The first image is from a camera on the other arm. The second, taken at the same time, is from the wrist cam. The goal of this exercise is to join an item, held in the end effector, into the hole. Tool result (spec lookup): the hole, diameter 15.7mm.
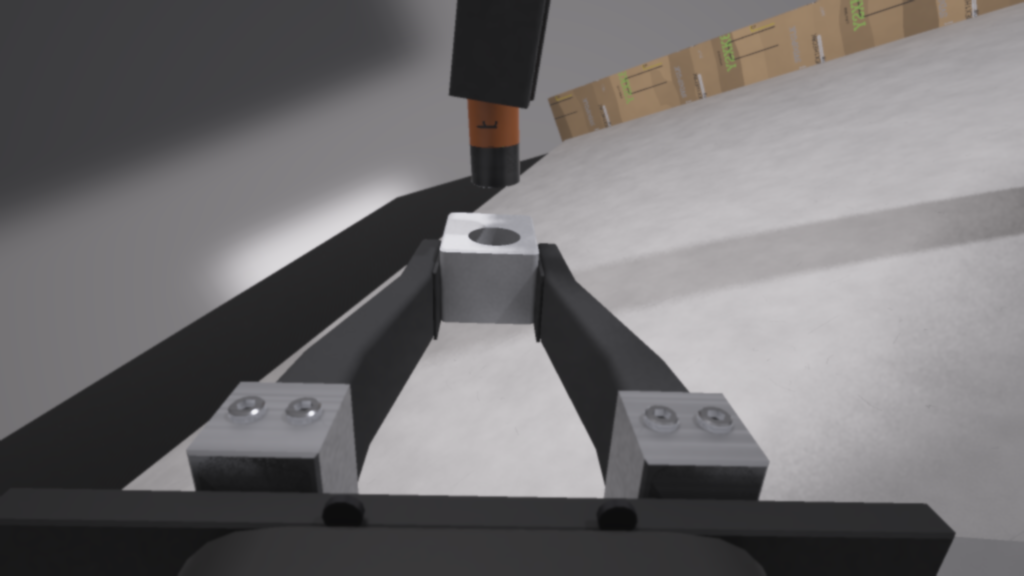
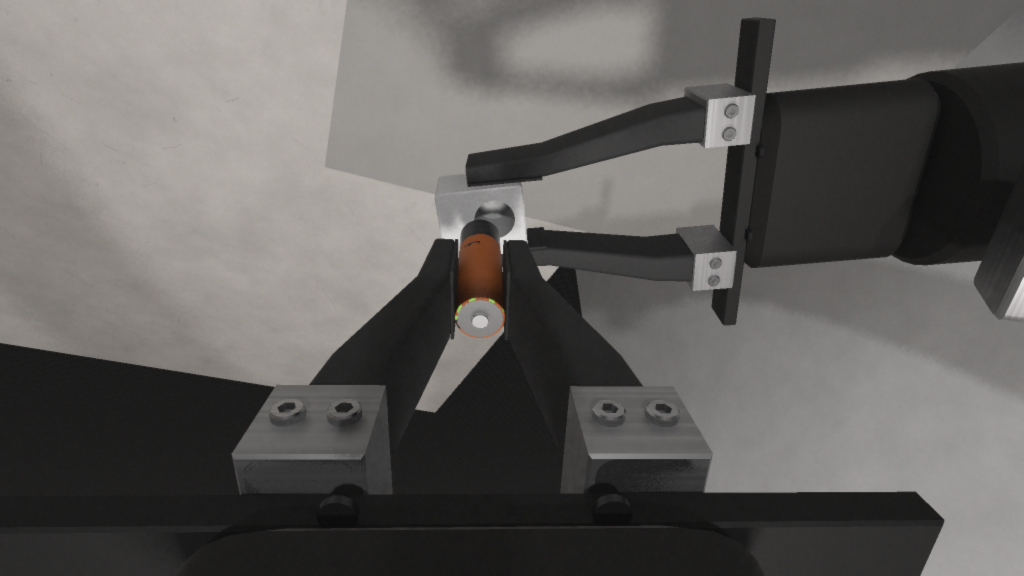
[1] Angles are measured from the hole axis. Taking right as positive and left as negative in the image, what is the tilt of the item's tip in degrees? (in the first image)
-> 3.9°
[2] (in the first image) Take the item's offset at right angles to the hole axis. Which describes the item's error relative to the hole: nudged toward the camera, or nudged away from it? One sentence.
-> It's nudged away from the camera.
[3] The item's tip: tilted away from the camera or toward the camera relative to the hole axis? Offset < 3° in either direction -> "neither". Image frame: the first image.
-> neither
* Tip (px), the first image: (495, 182)
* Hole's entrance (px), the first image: (494, 236)
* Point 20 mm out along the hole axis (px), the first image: (496, 169)
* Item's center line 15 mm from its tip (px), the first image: (494, 130)
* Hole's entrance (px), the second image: (494, 220)
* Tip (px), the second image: (480, 236)
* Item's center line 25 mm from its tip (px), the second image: (480, 272)
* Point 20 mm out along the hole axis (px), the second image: (496, 241)
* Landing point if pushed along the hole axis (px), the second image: (479, 221)
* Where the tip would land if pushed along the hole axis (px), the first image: (494, 229)
